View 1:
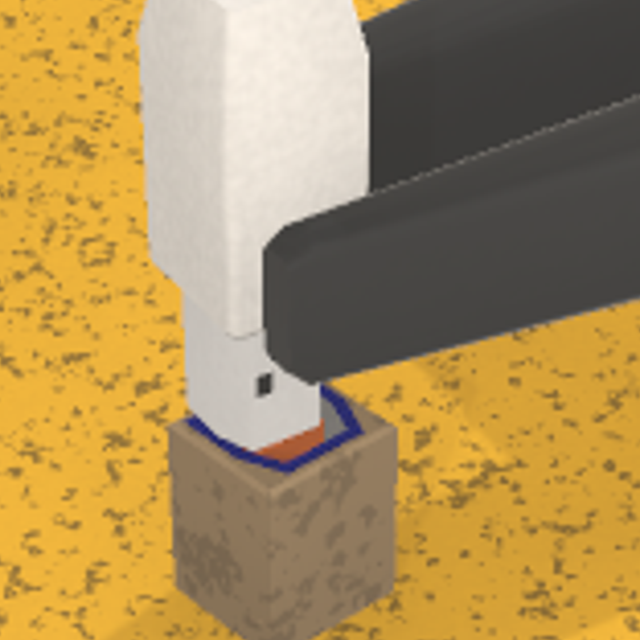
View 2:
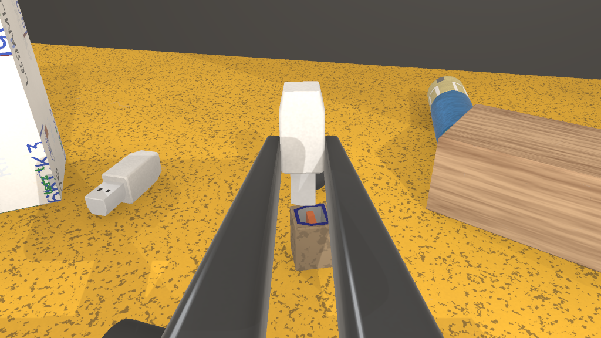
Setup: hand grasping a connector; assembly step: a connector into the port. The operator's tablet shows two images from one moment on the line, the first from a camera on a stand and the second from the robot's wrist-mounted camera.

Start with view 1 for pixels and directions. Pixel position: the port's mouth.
(281, 422)
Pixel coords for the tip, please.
(260, 414)
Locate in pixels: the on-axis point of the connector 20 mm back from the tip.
(255, 178)
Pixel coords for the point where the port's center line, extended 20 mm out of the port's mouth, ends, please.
(278, 190)
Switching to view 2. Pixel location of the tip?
(303, 199)
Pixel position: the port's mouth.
(311, 215)
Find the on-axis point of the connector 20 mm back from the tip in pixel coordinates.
(302, 140)
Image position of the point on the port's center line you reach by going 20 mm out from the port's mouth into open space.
(312, 157)
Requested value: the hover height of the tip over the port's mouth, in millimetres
4
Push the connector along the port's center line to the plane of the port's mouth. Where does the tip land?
(303, 208)
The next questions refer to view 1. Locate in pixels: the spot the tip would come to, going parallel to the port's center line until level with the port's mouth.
(260, 455)
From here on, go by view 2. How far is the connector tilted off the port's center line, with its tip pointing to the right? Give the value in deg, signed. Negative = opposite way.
1
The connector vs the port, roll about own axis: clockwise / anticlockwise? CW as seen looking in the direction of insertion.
Clockwise
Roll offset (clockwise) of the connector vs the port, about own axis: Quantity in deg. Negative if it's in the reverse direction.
9
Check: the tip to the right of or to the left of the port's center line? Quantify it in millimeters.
3 mm left
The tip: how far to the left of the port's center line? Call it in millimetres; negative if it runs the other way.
3
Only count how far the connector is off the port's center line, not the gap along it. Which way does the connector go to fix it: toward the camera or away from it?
Toward the camera, 3 mm.
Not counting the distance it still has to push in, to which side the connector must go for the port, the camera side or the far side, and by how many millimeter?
To the camera side, 3 mm.
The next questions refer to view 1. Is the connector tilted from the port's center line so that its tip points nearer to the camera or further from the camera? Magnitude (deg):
1° further
